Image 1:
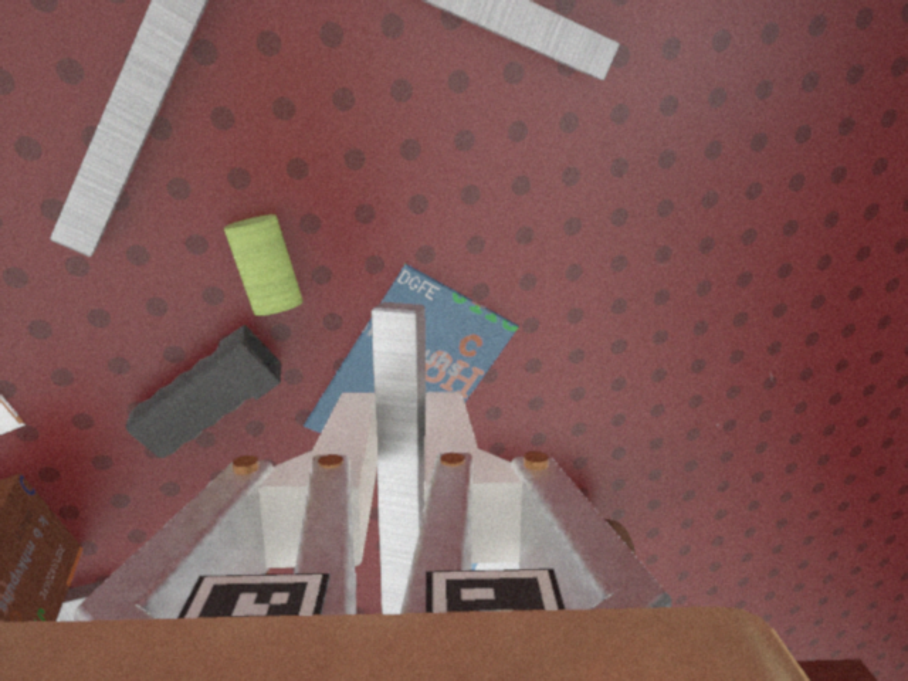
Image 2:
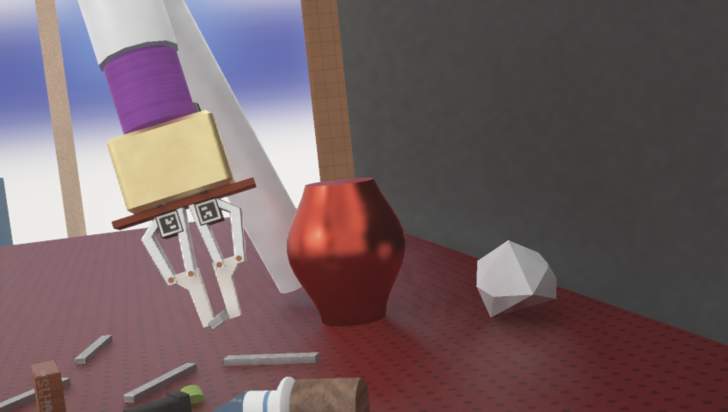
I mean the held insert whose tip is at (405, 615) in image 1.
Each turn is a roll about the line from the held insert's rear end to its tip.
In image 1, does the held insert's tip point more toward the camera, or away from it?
Away
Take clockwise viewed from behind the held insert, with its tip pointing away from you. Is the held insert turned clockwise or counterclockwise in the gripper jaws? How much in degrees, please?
Clockwise, 18 deg
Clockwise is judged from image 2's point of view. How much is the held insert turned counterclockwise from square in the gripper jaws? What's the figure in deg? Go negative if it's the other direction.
18
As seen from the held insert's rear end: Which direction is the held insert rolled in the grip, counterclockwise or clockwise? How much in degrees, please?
Clockwise, 18 deg
